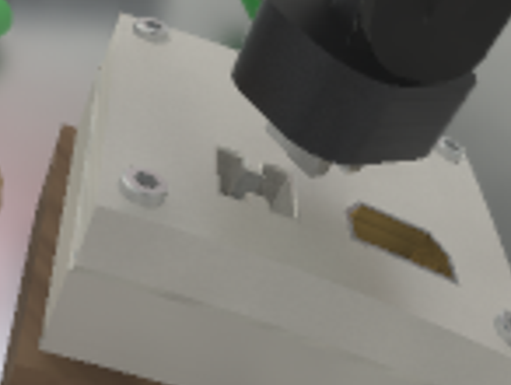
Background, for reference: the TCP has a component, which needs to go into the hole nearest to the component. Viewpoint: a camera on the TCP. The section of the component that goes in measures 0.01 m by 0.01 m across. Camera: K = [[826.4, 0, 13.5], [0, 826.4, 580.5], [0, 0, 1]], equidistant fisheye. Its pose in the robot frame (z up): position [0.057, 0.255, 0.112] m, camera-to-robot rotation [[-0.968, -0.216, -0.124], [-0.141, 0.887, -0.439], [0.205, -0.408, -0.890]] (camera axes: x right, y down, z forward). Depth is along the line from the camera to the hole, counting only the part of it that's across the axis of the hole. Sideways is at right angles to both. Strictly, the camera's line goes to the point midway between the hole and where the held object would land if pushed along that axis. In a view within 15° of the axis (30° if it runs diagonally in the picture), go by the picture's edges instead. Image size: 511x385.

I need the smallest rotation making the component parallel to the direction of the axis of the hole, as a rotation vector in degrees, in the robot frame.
[2, -2, 0]
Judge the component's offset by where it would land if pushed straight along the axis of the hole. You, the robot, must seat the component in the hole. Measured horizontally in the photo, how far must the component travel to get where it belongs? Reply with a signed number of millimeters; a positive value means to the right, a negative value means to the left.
-4.5 mm
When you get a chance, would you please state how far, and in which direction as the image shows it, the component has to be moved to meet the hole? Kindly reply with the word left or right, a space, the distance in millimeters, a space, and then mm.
left 4.5 mm
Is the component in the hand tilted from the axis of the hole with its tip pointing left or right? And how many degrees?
Right, 1°
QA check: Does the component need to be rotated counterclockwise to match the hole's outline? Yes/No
No
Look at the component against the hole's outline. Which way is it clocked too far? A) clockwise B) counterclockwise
B
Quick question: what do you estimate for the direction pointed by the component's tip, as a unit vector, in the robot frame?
[-0.03, -0.04, -1.00]
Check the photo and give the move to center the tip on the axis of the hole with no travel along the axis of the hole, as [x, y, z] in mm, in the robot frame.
[4.7, -0.1, 0.0]
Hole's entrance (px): [256, 181]
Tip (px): [311, 151]
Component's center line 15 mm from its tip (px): [358, 66]
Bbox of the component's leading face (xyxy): [270, 128, 351, 177]
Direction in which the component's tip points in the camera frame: [-0.17, 0.38, 0.91]
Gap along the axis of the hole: 7.9 mm
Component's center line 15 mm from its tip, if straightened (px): [361, 65]
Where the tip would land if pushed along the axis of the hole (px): [287, 193]
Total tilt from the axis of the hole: 3°
